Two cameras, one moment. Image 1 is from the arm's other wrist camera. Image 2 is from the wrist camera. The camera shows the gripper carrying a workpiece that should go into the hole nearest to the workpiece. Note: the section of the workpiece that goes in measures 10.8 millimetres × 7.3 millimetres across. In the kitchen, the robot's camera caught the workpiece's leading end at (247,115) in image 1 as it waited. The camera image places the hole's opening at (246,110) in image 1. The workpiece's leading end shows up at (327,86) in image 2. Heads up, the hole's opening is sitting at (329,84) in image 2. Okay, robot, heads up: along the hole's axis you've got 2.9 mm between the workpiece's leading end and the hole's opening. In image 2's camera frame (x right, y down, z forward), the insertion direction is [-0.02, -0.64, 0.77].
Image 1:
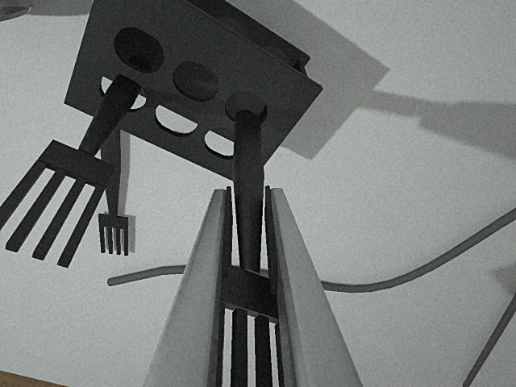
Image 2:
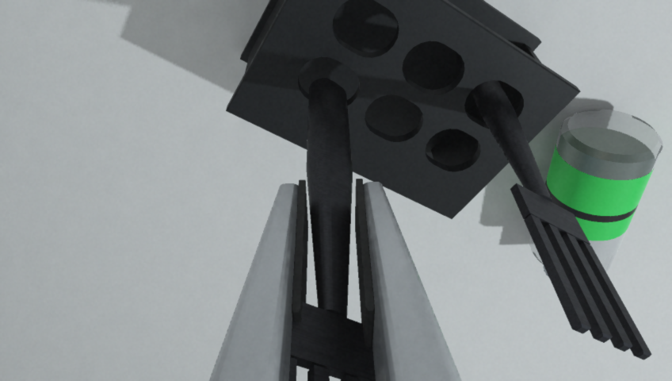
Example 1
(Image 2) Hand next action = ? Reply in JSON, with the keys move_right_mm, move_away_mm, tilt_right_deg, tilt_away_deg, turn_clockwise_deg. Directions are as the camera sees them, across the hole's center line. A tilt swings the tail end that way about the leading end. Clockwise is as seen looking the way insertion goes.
{"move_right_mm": 0.4, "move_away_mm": 0.8, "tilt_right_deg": 0, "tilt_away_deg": 0, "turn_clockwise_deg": 0}
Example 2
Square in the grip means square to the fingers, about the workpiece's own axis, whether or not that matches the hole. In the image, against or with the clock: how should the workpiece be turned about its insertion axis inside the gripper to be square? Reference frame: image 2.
against the clock
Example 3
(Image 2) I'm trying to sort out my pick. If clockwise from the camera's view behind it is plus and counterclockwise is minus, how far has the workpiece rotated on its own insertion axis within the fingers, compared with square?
31.9°
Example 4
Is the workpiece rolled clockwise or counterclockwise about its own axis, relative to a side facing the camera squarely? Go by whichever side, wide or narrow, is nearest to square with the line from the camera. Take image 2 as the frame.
Clockwise
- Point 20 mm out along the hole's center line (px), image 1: (246,135)
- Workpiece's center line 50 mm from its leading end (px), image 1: (248,195)
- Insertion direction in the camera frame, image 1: [-0.02, -0.64, 0.76]
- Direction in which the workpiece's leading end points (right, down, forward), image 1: [-0.02, -0.65, 0.76]
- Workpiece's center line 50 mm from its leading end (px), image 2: (330,203)
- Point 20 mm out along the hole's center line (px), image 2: (329,121)
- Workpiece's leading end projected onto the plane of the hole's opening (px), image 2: (327,81)
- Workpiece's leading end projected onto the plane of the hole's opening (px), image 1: (247,111)
